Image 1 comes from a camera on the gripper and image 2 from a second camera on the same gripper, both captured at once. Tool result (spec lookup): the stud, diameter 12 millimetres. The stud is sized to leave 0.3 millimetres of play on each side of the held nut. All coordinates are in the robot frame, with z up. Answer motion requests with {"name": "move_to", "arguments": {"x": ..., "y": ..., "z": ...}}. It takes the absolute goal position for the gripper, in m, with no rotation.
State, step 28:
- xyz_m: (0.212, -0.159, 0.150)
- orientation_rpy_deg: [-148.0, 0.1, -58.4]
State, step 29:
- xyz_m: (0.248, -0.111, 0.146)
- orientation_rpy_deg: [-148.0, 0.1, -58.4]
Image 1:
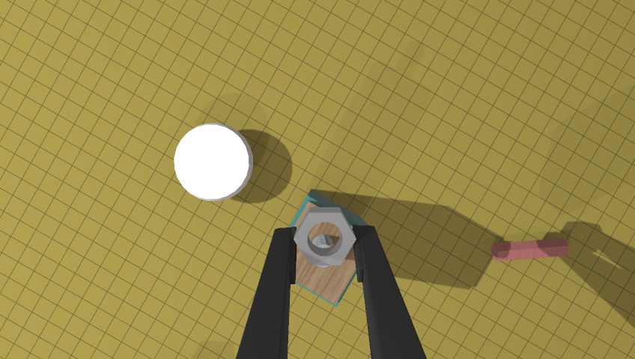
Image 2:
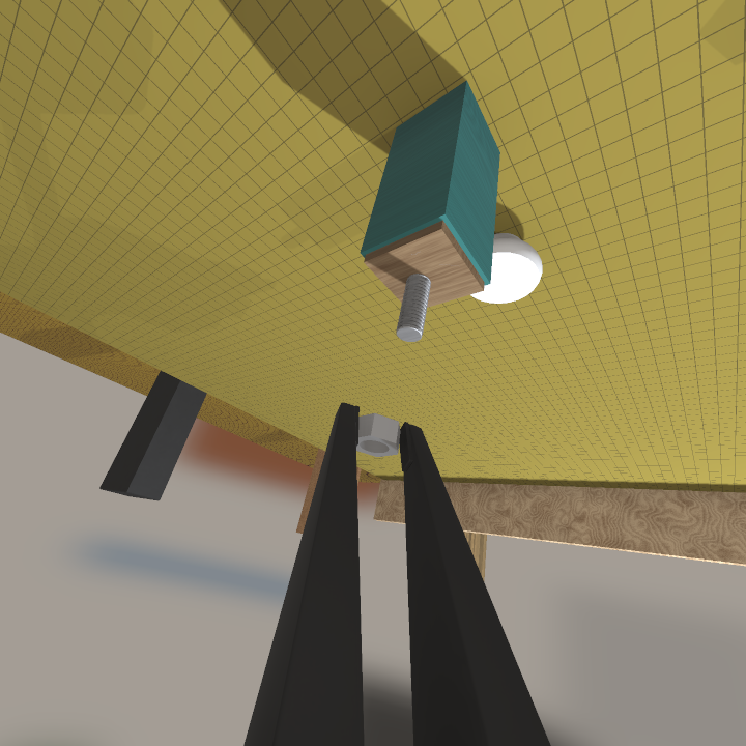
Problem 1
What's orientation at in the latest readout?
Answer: [-148.0, 0.1, -58.4]

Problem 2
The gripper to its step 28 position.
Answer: {"name": "move_to", "arguments": {"x": 0.212, "y": -0.159, "z": 0.150}}

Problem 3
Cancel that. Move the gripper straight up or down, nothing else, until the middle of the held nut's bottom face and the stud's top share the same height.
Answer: {"name": "move_to", "arguments": {"x": 0.248, "y": -0.111, "z": 0.108}}

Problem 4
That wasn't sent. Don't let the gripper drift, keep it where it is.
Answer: {"name": "move_to", "arguments": {"x": 0.248, "y": -0.111, "z": 0.146}}
